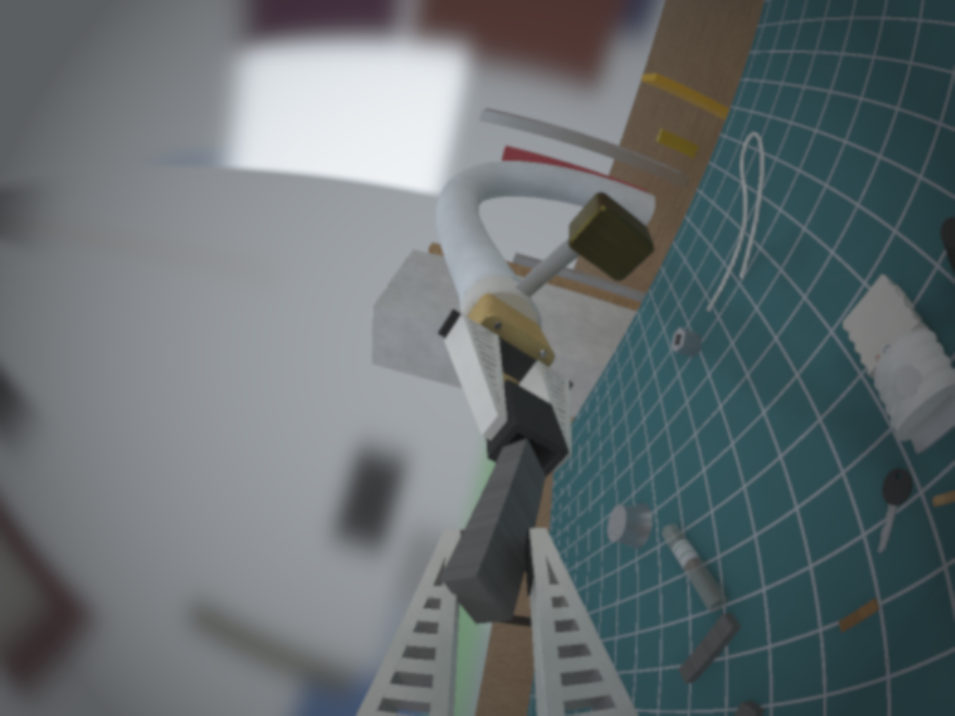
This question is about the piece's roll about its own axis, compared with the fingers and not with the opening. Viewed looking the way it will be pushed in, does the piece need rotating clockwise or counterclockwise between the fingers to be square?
clockwise

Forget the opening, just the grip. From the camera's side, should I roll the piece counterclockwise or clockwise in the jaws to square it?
clockwise

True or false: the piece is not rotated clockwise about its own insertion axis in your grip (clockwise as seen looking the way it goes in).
True

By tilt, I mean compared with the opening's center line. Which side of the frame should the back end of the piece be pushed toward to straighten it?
Right

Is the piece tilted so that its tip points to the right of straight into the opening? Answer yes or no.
yes

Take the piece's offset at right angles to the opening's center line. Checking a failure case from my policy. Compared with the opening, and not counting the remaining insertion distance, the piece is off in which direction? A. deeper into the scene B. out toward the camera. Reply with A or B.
B

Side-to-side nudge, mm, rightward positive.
2.0 mm

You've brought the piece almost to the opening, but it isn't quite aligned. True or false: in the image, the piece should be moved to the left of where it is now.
False

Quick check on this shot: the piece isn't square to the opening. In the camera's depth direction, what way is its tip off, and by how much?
Away from the camera, 13°

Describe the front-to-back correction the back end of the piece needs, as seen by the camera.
Leaning away from the camera

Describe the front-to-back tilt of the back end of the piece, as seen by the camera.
Leaning toward the camera

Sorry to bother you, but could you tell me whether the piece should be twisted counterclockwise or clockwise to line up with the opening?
Counterclockwise
